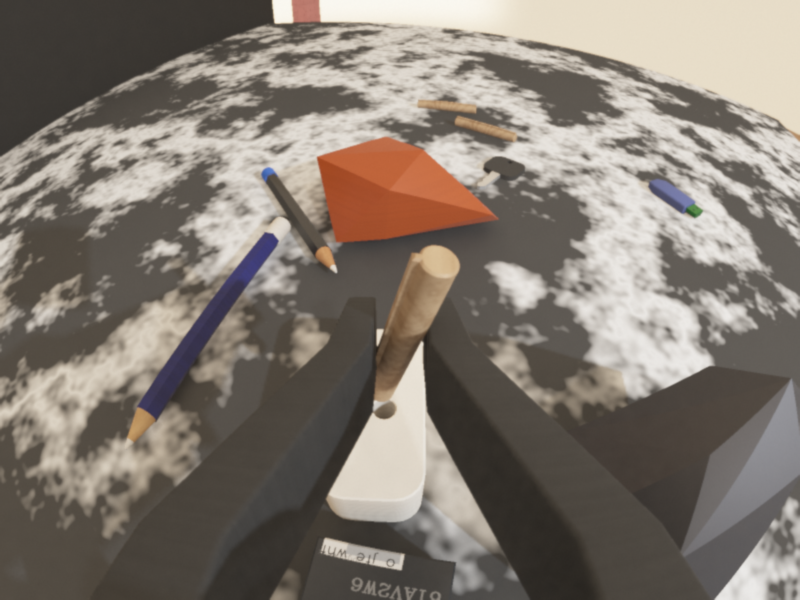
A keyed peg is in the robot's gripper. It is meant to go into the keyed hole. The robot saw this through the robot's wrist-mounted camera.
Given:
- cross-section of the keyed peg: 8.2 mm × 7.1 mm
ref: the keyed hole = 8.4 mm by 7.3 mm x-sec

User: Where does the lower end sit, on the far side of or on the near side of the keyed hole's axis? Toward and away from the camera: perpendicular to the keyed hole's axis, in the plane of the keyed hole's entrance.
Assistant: Near side
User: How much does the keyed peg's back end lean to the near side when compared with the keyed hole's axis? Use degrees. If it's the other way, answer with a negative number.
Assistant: 9
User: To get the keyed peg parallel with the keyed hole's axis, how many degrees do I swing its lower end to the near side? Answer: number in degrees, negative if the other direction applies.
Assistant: 9
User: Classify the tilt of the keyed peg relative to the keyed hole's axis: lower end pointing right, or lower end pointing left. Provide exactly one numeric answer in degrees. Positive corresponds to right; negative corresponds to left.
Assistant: -12
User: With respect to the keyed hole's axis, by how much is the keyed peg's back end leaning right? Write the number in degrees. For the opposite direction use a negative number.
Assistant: 12
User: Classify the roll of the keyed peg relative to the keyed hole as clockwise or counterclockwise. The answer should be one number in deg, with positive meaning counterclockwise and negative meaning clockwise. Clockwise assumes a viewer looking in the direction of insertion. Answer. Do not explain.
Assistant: 1
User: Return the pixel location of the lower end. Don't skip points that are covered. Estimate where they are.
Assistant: (380, 390)
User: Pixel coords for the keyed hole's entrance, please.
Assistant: (384, 408)
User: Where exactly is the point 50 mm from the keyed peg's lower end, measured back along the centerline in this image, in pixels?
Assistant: (435, 270)
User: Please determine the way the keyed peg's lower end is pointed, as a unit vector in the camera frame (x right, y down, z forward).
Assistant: [-0.22, 0.58, 0.78]
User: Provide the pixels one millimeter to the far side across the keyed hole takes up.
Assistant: 2.8
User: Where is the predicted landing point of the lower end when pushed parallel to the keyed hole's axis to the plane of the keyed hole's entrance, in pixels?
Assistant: (382, 423)
